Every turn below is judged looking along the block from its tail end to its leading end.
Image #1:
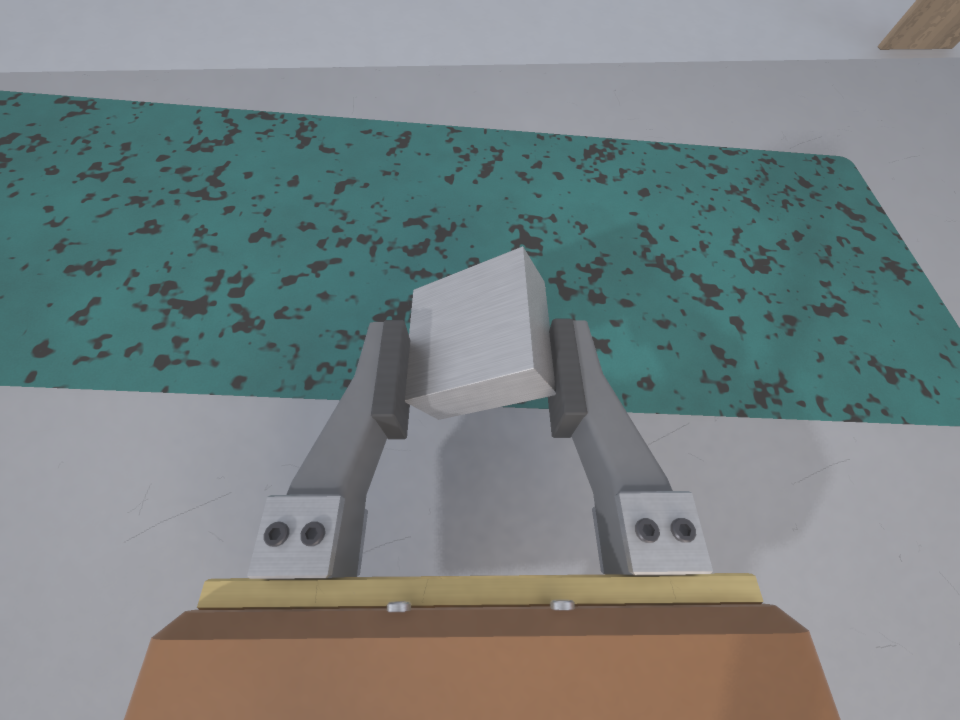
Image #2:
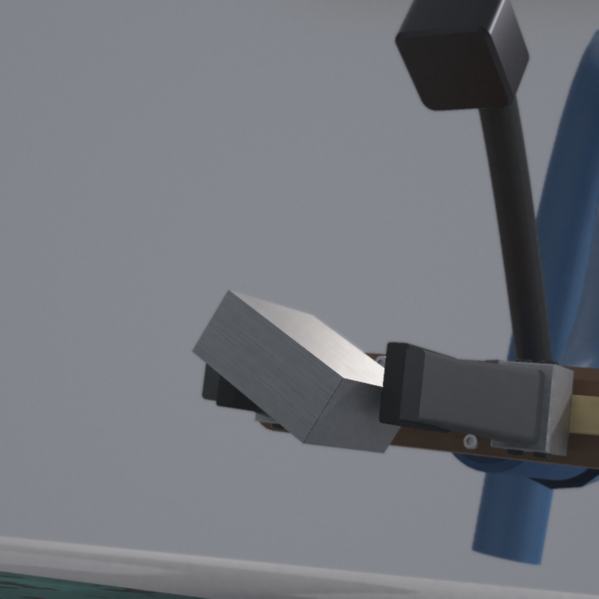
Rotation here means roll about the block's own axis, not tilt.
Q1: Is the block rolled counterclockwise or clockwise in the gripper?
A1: Counterclockwise
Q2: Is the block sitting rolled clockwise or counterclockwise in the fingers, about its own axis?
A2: Counterclockwise
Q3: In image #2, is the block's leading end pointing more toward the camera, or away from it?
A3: Toward
